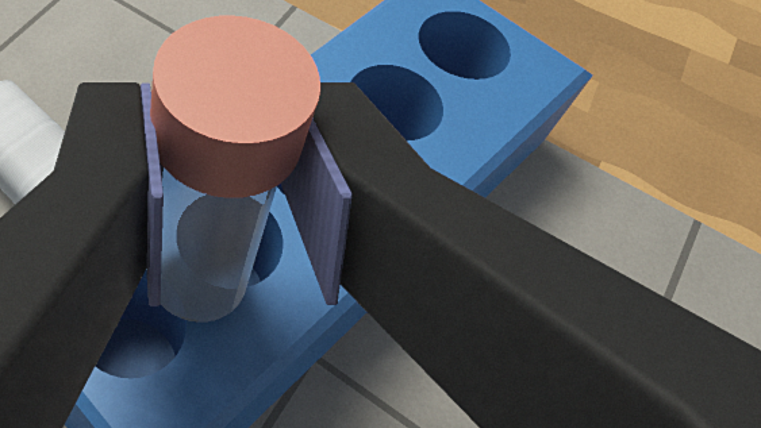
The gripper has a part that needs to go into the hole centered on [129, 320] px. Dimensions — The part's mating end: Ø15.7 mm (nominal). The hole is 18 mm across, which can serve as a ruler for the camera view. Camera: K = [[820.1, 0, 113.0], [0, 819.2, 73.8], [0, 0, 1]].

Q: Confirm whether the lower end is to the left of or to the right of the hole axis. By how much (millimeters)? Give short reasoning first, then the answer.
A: Lower end at (196, 277), hole at (129, 320)
Gap along the axis ≈ 2.5 mm
Pushed straight in, it lands at (195, 284)
Its miss has a component of 60.5 px to the right
Scale that way ≈ 6.27 px/mm
Offset = 60.5 / 6.27 = 9.6 mm
=> right, 9.6 mm
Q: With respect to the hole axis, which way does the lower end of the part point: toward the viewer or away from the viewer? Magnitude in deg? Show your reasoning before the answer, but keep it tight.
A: Lower end at (196, 277)
50 mm back along its center line: (235, 77)
If it were straight, that would be at (234, 89)
The difference has a component of 12.4 px away from the viewer
At about 6.95 px/mm, that's 12.4 / 6.95 = 1.8 mm
Its rear end leans asin(1.8 / 50) = 2° that way, so its lower end points toward the viewer
=> toward, 2°
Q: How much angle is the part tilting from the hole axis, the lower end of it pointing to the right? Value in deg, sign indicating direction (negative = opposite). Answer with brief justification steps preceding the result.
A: Lower end at (196, 277)
50 mm back along its center line: (235, 77)
If it were straight, that would be at (234, 89)
The difference has a component of 0.2 px to the left
At about 8.94 px/mm, that's 0.2 / 8.94 = 0.0 mm
Its rear end leans asin(0.0 / 50) = 0° that way
=> 0
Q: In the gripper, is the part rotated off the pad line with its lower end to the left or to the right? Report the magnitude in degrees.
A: 0°
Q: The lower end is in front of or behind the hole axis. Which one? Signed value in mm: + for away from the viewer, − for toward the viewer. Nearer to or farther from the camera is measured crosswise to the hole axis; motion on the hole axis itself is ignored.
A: 7.8
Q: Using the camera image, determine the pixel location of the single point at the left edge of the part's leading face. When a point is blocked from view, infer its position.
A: (153, 271)
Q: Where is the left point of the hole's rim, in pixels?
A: (73, 311)
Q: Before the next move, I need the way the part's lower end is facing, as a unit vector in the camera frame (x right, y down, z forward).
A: [-0.01, 0.64, 0.76]
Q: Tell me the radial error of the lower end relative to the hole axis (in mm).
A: 12.4 mm
